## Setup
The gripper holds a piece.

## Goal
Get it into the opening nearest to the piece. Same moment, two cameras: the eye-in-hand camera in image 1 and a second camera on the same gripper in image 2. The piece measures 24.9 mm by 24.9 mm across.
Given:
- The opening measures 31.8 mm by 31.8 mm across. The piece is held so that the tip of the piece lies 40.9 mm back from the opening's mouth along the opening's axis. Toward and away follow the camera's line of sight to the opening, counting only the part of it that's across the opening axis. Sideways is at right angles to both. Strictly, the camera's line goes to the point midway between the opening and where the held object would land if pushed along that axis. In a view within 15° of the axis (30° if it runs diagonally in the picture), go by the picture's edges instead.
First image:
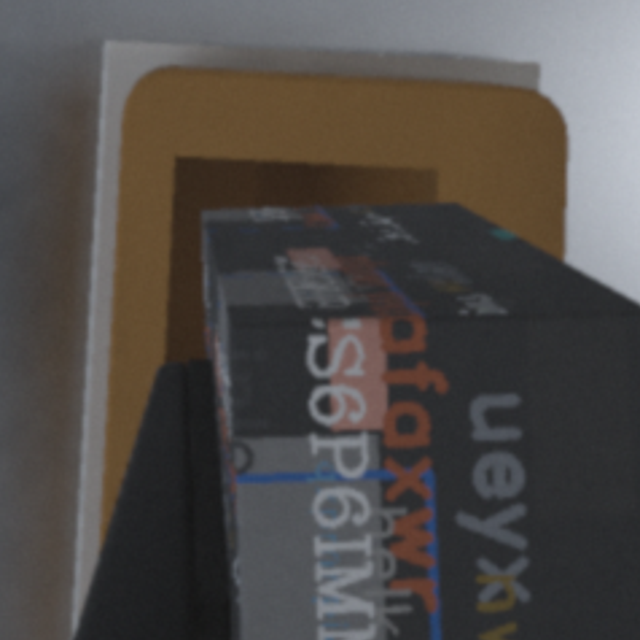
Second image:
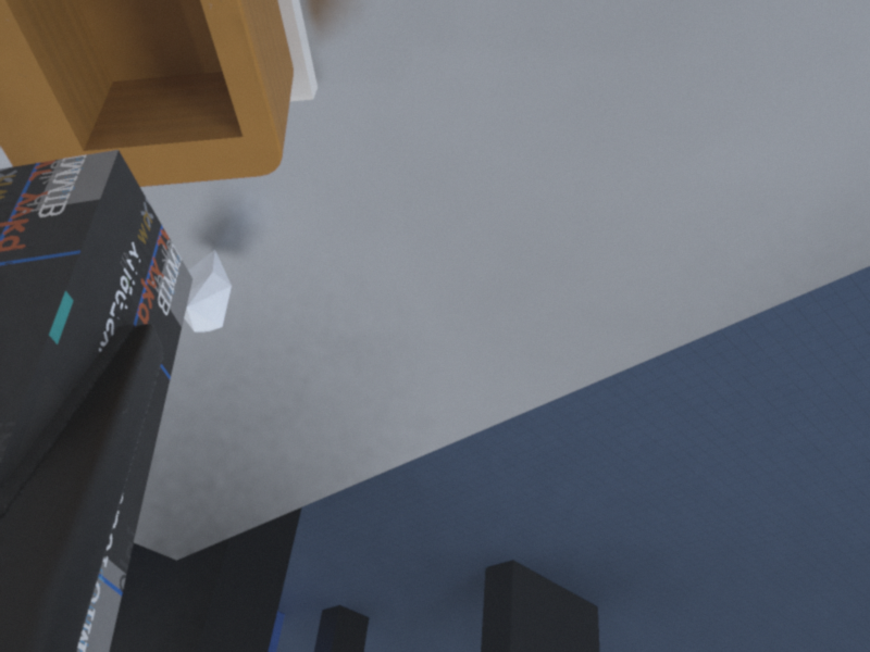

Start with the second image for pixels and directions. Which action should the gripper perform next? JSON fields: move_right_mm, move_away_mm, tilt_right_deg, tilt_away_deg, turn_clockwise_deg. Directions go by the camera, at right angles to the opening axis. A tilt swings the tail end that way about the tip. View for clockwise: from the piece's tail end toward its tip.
{"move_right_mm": -1.2, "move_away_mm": -1.5, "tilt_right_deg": 0, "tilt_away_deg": 0, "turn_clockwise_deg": 5}
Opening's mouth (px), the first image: (301, 298)
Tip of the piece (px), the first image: (334, 336)
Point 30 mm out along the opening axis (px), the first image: (323, 338)
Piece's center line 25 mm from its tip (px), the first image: (362, 384)
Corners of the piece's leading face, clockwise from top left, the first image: (202, 210), (456, 202), (468, 464), (210, 473)
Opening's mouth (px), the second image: (132, 70)
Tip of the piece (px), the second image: (78, 231)
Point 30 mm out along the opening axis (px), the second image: (91, 174)
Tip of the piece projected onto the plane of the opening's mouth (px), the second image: (136, 80)
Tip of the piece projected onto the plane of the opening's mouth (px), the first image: (301, 281)
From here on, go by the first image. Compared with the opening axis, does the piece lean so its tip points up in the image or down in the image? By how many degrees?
0°
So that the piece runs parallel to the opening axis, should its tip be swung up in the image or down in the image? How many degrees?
0°
